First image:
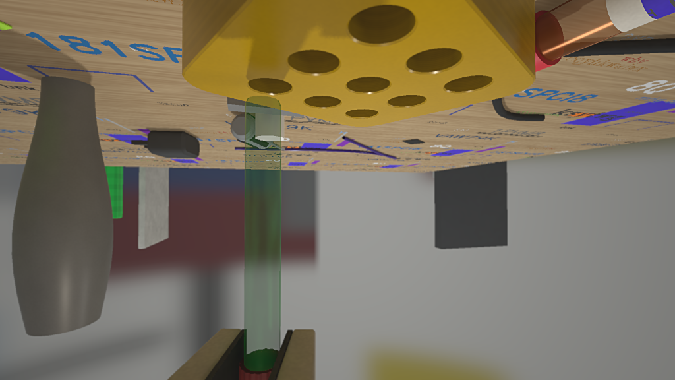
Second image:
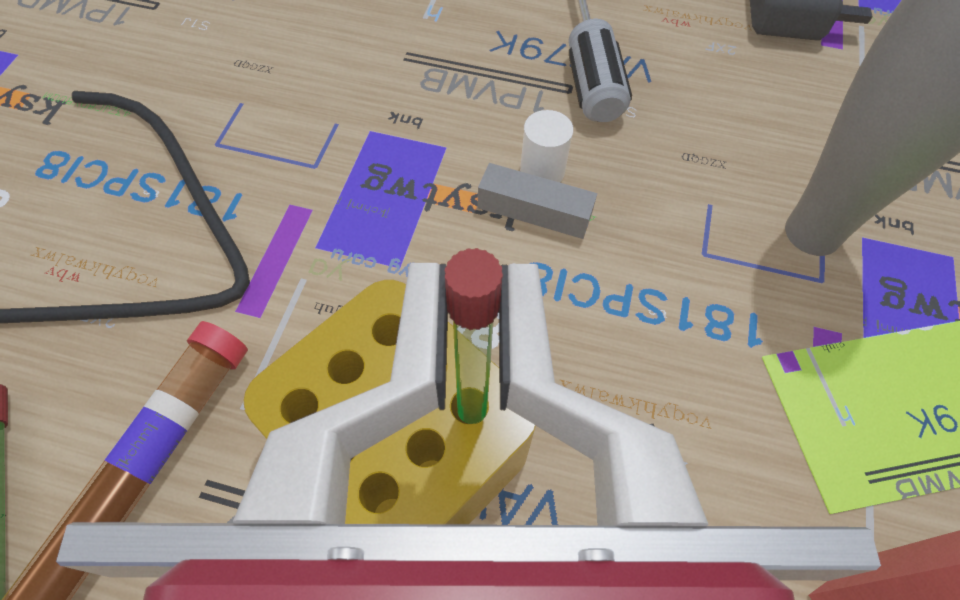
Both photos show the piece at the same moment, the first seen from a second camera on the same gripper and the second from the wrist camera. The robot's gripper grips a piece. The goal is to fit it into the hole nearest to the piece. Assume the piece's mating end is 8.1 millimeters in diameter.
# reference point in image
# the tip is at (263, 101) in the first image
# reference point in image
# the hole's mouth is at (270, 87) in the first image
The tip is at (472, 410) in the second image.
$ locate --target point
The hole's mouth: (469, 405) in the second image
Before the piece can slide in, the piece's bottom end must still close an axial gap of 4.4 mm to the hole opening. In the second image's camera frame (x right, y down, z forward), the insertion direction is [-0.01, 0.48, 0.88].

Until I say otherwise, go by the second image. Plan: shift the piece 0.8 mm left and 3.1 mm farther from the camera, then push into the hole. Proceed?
Yes. It's already straight, so go ahead.
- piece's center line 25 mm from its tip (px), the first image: (263, 209)
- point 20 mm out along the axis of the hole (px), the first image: (270, 169)
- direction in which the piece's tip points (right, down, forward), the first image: [0.00, -1.00, 0.01]
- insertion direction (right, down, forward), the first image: [0.00, -1.00, 0.01]
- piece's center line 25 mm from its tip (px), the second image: (472, 375)
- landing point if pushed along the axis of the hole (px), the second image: (472, 416)
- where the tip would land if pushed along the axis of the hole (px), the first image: (263, 82)
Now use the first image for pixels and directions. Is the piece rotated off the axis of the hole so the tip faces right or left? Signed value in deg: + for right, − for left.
0
